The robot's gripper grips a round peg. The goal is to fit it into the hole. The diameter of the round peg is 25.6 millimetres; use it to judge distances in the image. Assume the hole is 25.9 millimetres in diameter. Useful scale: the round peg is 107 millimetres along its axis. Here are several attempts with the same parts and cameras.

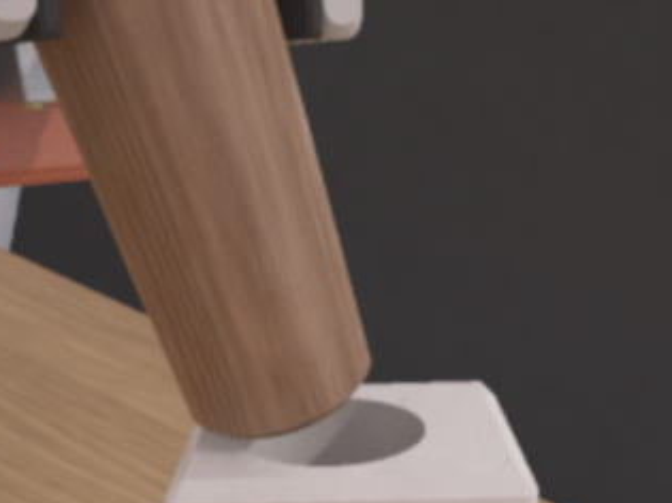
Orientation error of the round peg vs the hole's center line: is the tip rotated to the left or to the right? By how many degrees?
13 degrees right

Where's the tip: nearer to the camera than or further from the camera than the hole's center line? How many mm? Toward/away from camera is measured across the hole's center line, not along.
3.5 mm further
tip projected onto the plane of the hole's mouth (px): [284, 422]

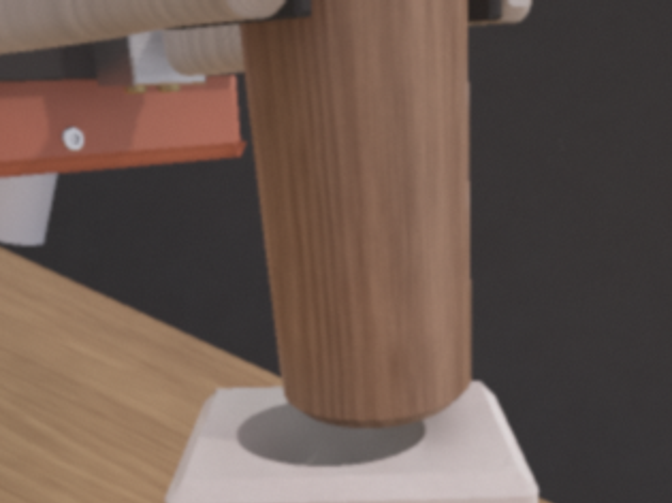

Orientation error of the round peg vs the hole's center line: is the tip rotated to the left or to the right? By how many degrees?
3 degrees right

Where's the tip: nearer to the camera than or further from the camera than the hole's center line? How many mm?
3.0 mm further
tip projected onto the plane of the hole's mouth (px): [377, 420]

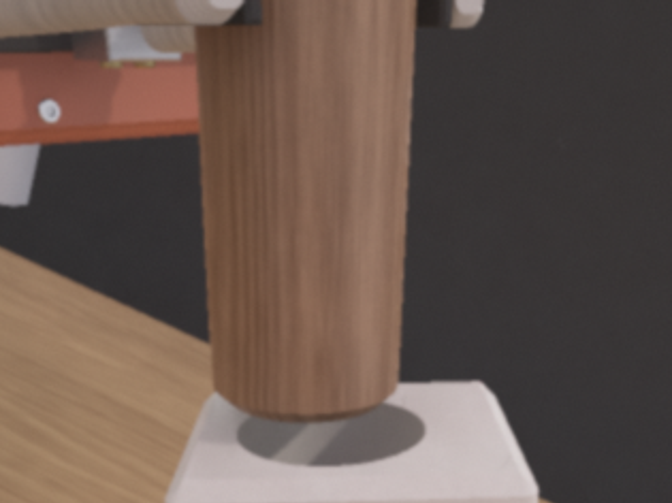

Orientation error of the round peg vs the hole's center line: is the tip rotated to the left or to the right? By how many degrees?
3 degrees left

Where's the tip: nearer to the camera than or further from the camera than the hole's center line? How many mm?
4.9 mm further
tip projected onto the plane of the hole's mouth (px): [306, 417]

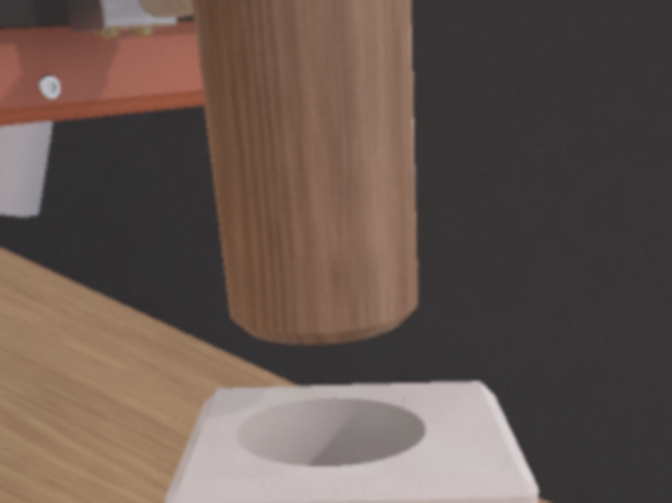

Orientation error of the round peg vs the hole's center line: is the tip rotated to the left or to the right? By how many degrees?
2 degrees right

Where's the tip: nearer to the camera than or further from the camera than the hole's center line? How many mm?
7.9 mm further
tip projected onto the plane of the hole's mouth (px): [328, 409]

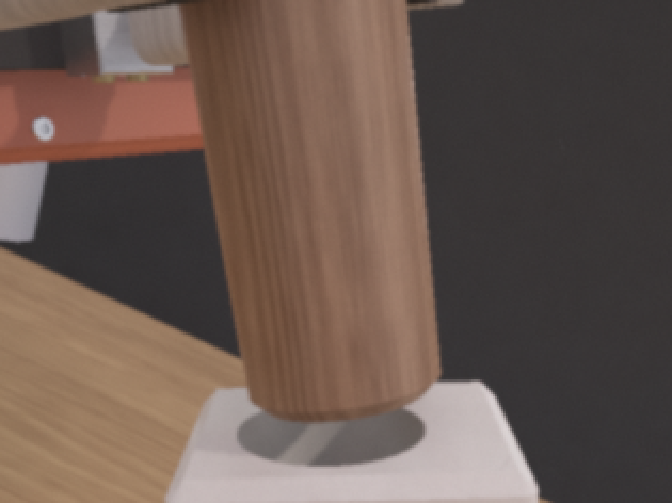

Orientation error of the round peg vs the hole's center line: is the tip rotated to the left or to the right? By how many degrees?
6 degrees right

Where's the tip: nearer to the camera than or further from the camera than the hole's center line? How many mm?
0.5 mm nearer
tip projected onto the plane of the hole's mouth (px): [347, 430]

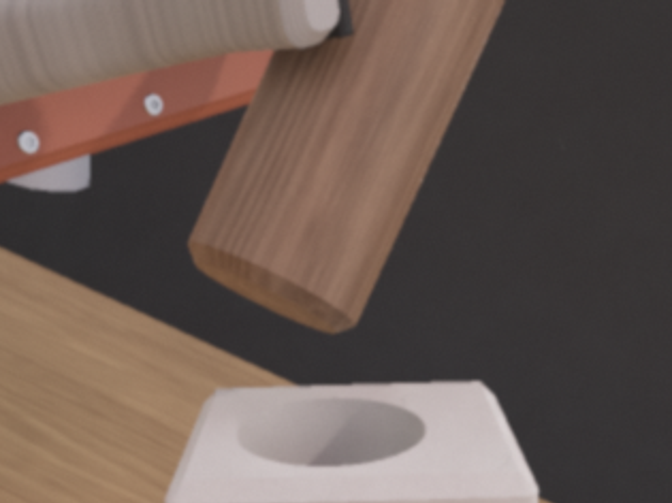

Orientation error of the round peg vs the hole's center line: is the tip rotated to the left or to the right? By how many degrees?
28 degrees left

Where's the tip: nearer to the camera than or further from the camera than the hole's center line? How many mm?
12.1 mm further
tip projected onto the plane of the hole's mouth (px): [273, 402]

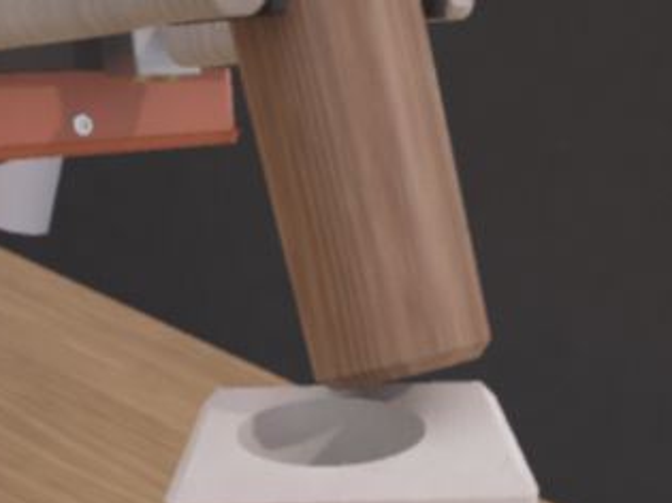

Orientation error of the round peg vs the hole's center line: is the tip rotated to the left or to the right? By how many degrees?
12 degrees right

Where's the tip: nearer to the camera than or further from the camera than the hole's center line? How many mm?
10.1 mm further
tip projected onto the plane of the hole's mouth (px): [405, 402]

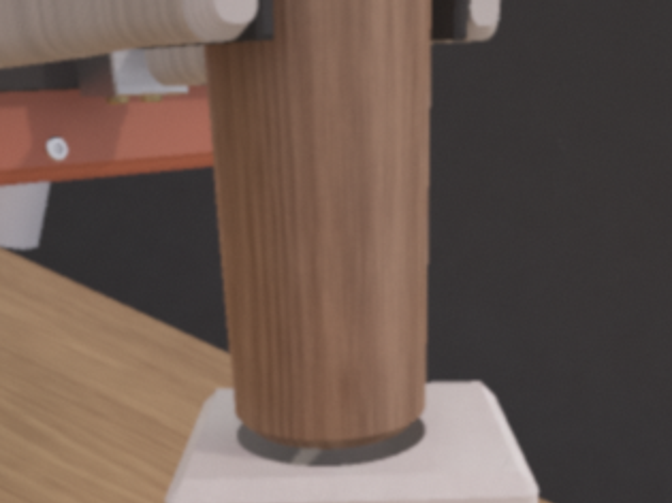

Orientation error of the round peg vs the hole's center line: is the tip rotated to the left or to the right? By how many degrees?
0 degrees

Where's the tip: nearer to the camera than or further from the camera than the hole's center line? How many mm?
0.0 mm
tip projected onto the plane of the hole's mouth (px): [331, 429]
